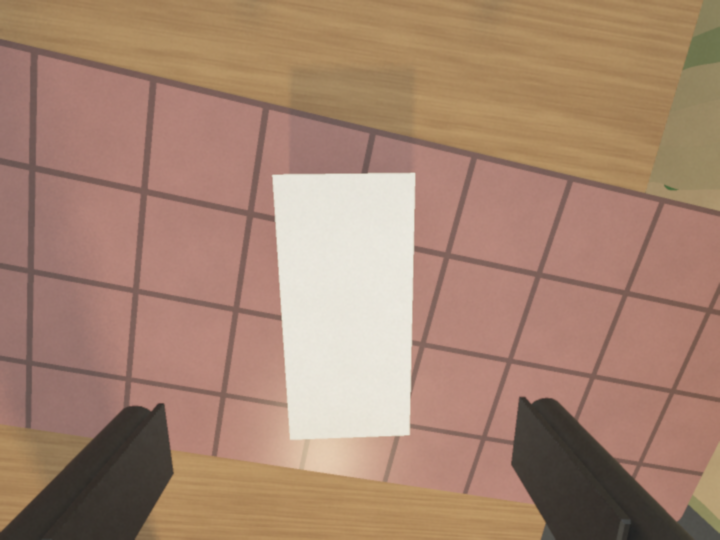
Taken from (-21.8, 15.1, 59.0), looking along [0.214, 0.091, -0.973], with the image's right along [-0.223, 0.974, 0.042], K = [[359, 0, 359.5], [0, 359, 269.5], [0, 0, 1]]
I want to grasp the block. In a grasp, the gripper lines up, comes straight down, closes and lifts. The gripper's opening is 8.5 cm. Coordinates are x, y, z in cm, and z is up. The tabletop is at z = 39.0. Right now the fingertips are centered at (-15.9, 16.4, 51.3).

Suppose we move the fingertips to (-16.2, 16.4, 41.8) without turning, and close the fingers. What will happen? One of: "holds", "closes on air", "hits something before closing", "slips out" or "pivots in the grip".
holds
